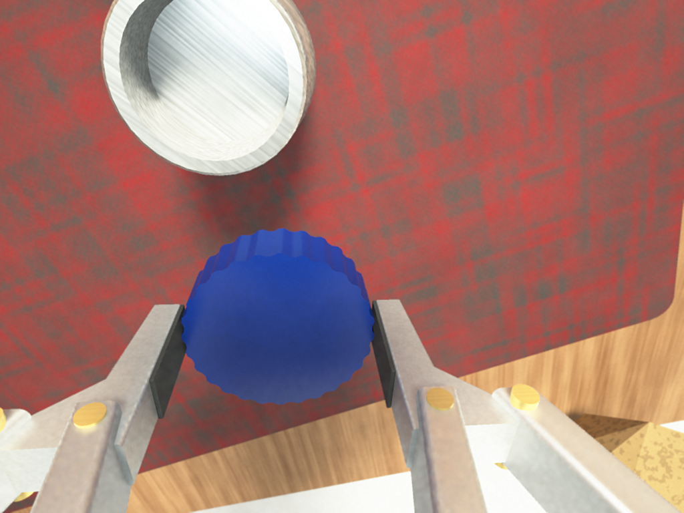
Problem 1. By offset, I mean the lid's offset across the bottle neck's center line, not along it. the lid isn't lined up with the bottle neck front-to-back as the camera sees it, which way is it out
back, away from the camera
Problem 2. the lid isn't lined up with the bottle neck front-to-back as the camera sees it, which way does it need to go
forward, toward the camera
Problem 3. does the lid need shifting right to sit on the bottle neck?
no
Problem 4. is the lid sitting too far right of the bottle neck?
yes
